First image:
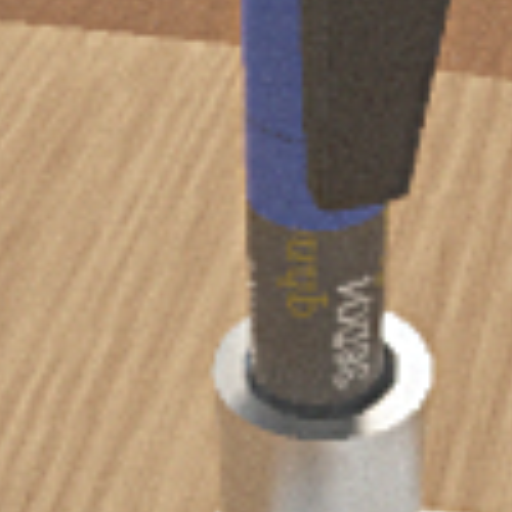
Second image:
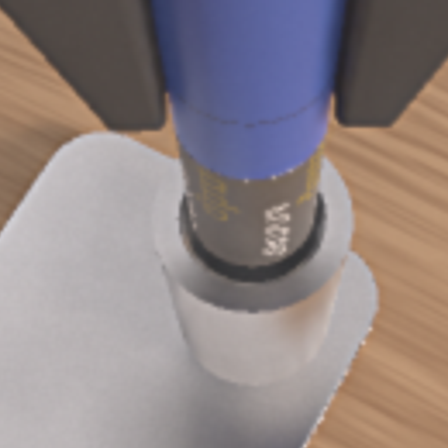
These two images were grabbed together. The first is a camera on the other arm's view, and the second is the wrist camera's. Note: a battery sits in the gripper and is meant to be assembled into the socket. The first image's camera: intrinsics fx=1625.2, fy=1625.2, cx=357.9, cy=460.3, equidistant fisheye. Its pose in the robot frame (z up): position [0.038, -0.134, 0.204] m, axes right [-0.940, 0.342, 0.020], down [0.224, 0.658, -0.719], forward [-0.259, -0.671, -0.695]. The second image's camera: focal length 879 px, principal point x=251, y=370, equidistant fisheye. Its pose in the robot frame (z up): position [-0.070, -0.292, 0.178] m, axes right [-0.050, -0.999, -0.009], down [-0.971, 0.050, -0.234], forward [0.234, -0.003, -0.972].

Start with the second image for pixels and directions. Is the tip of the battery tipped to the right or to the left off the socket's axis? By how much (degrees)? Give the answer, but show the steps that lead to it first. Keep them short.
Tip at x=252, y=209
30 mm back along its center line: x=250, y=104
If it were straight, that would be at x=250, y=104
The difference has a component of 0.1 px to the right
At about 8.66 px/mm, that's 0.1 / 8.66 = 0.0 mm
Its upper end leans asin(0.0 / 30) = 0° that way
So: 0°
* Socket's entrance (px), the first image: x=321, y=366
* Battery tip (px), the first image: x=316, y=361
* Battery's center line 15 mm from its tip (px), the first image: x=317, y=274
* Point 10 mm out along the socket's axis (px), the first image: x=322, y=309
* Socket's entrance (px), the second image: x=252, y=216
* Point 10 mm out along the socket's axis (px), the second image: x=251, y=187
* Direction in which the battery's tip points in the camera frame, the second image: [0.01, 0.23, 0.97]
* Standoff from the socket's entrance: 1.1 mm
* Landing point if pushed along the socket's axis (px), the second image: x=252, y=212
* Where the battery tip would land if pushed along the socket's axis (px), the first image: x=316, y=367
